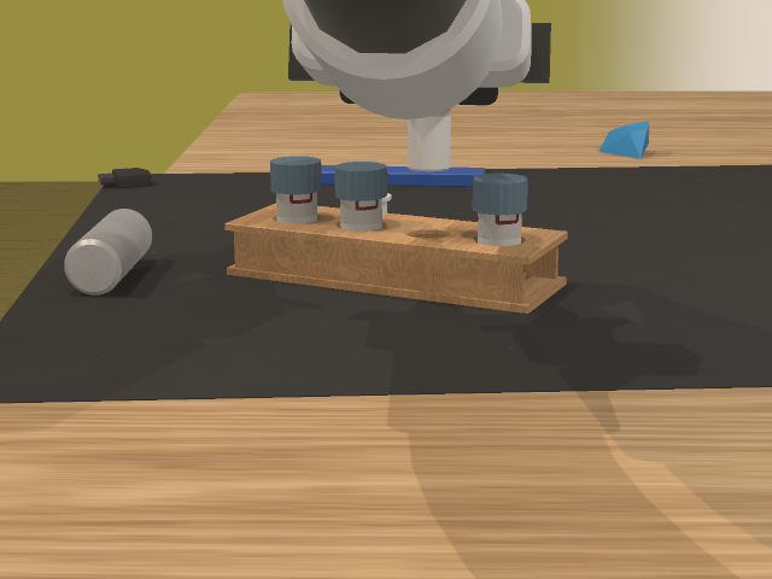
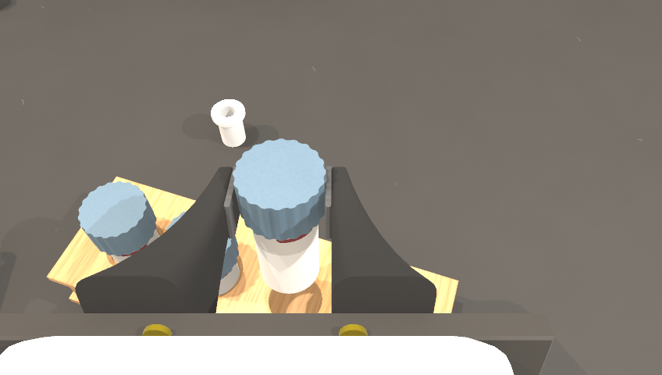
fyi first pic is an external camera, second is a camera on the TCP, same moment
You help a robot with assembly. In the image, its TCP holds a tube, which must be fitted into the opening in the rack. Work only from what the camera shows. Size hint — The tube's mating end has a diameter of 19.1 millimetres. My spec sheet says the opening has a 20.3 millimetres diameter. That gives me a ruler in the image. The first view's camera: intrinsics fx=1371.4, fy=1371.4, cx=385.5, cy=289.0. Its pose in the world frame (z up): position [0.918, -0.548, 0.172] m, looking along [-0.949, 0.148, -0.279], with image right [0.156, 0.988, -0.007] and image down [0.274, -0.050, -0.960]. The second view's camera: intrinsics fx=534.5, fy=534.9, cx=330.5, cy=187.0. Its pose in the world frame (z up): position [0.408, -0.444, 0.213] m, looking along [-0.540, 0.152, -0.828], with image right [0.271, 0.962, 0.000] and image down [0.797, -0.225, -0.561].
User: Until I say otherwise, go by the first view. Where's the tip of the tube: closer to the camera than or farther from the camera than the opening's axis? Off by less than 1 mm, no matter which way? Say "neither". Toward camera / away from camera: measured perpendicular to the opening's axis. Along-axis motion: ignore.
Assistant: closer
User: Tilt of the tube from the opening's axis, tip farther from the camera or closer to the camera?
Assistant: closer
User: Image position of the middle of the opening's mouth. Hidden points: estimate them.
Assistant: [428, 231]
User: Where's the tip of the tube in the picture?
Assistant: [428, 169]
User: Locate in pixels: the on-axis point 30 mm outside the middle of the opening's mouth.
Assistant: [428, 166]
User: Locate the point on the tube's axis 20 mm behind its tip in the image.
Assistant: [429, 123]
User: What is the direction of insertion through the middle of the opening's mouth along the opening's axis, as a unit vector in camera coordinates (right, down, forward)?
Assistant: [0.01, 0.96, 0.28]
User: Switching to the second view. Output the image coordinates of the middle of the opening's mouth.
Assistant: [295, 297]
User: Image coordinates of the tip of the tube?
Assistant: [290, 268]
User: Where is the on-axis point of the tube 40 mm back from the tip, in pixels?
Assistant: [281, 193]
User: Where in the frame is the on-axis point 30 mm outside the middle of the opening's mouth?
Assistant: [290, 261]
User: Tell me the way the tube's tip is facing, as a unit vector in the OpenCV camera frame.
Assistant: [0.00, 0.62, 0.78]
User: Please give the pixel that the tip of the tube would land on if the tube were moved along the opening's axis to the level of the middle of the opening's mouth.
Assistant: [295, 302]
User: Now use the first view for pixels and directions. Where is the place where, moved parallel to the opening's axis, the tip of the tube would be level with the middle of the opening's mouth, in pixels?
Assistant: [428, 233]
